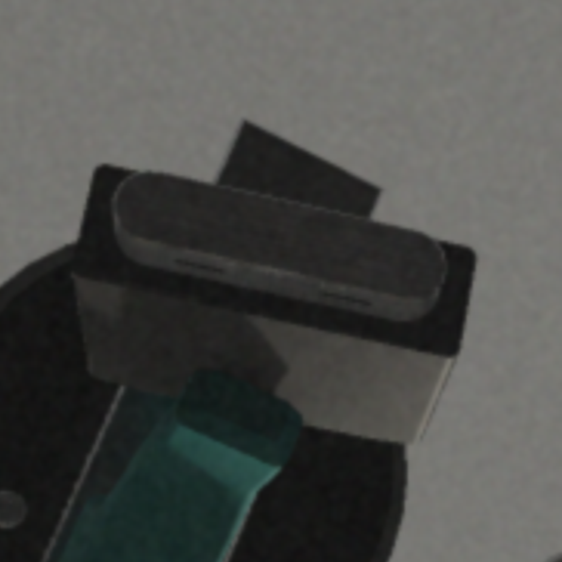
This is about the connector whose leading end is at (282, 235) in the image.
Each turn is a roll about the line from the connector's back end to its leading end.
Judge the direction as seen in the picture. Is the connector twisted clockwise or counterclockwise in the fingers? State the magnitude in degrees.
Counterclockwise, 10.8°

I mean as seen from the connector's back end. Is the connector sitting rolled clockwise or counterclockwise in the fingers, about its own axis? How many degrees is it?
Clockwise, 10.8°
